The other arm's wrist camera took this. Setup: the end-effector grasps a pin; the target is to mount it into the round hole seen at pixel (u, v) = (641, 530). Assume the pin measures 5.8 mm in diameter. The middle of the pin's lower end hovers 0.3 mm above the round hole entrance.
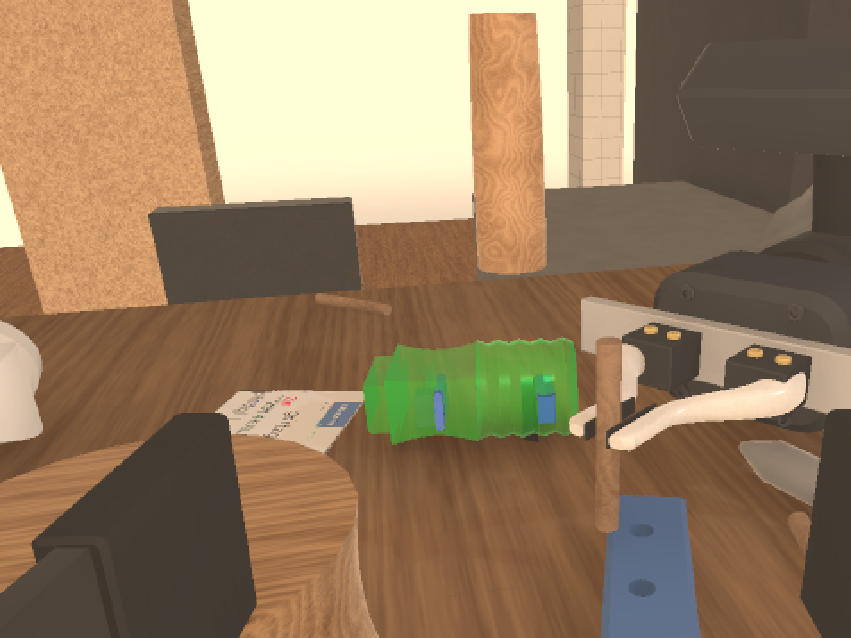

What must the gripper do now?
Move the pin 8.6 mm right and 1.0 mm to the near side. Then push it straight in.
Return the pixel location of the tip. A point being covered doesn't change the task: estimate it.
(607, 525)
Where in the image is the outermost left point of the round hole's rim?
(628, 529)
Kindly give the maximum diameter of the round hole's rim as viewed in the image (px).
25 px
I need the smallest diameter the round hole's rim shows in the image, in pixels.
13 px
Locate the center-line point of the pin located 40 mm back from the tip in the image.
(609, 378)
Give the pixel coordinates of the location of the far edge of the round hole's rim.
(641, 523)
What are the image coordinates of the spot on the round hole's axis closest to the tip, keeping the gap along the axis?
(641, 529)
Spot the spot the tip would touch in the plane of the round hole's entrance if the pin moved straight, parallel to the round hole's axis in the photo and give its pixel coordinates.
(607, 526)
